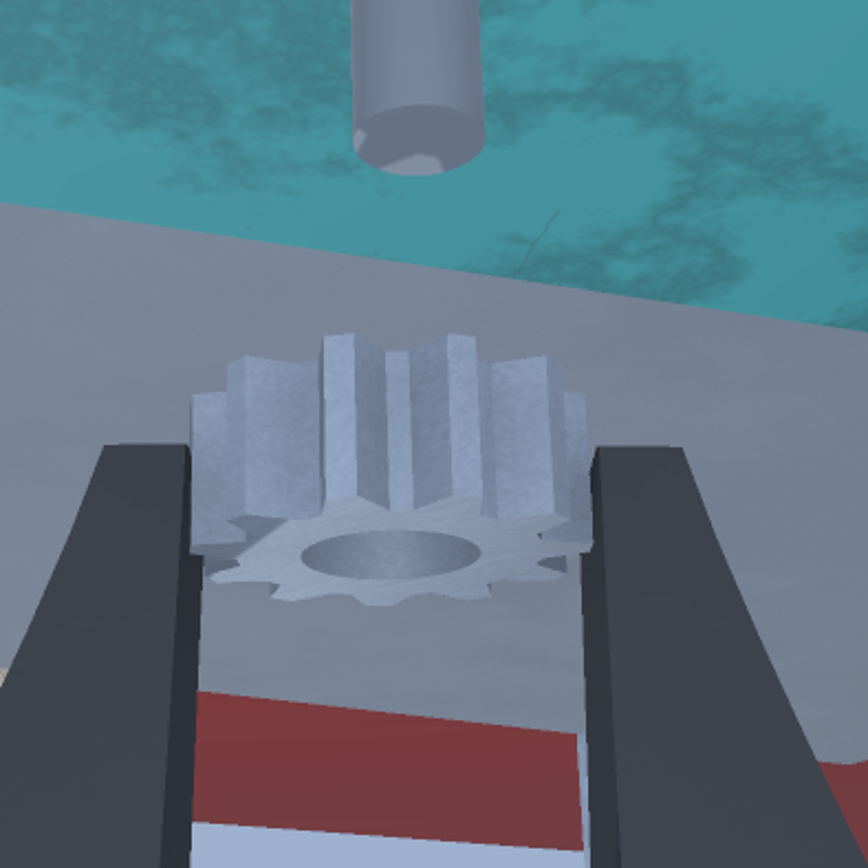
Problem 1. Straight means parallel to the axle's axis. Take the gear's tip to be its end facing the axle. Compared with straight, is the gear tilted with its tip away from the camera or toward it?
It's tilted with its tip toward the camera.
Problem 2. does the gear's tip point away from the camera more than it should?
no
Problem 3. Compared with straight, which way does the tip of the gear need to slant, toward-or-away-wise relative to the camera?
Away from the camera
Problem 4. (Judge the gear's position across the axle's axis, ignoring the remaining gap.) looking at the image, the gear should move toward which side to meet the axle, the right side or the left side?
the right side
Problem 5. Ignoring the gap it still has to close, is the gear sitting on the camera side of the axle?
No
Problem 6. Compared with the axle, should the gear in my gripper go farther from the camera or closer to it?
It should go closer to the camera.
